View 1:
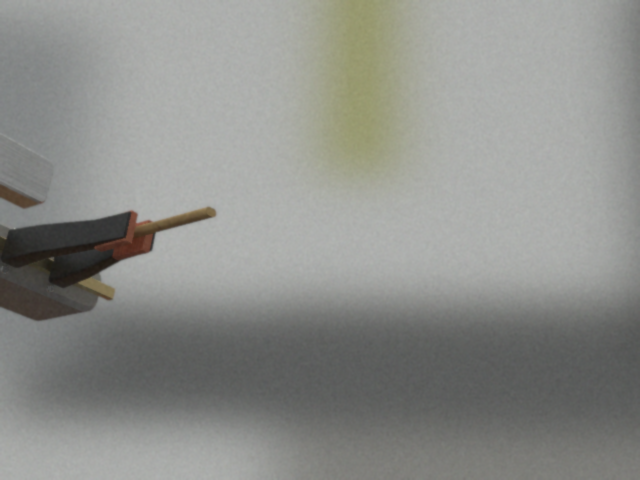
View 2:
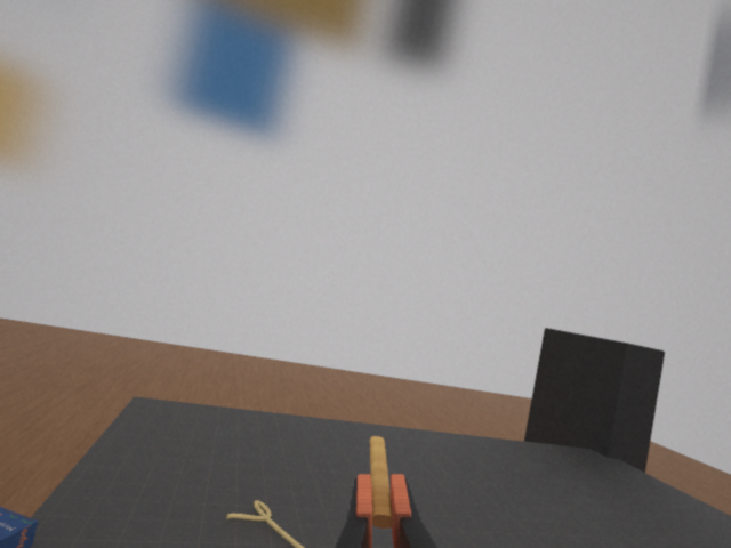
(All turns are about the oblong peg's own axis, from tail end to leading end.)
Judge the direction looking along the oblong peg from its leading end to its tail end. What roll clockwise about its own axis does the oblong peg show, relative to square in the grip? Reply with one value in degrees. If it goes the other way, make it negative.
-7
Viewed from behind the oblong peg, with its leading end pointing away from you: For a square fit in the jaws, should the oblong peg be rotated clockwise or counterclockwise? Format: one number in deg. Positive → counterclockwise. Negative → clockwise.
+7
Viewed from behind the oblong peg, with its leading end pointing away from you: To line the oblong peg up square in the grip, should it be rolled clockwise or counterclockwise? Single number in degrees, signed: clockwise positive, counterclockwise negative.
-7
